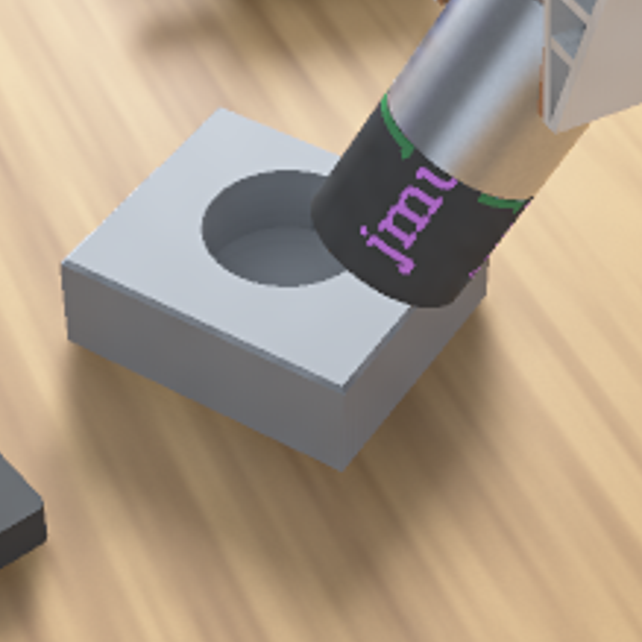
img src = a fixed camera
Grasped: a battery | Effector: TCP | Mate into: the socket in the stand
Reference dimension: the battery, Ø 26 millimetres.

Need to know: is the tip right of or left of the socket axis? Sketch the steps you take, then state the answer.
Tip at (384, 247), socket at (287, 226)
Gap along the axis ≈ 24.3 mm
Pushed straight in, it lands at (380, 360)
Its miss has a component of 95.3 px right
Scale that way ≈ 6.19 px/mm
Offset = 95.3 / 6.19 = 15.4 mm
Final answer: right

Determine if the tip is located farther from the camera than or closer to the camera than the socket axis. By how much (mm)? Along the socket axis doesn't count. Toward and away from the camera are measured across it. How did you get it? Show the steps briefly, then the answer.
Tip at (384, 247), socket at (287, 226)
Gap along the axis ≈ 24.3 mm
Pushed straight in, it lands at (380, 360)
Its miss has a component of 131.4 px closer to the camera
Scale that way ≈ 4.33 px/mm
Offset = 131.4 / 4.33 = 30.3 mm
Final answer: 30.3 mm closer

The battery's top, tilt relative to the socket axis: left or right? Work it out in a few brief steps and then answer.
Tip at (384, 247)
30 mm back along its center line: (495, 95)
If it were straight, that would be at (391, 90)
The difference has a component of 106.5 px right
At about 7.21 px/mm, that's 106.5 / 7.21 = 14.8 mm
Its top leans asin(14.8 / 30) = 30° that way, so its tip points left
Final answer: right

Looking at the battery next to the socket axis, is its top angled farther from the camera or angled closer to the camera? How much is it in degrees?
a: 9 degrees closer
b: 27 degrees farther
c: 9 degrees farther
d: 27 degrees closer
c

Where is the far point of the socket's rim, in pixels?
(289, 170)

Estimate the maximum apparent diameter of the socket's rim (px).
171

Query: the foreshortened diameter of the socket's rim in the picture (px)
116

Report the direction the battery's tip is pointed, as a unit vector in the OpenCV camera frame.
[-0.47, 0.70, 0.55]
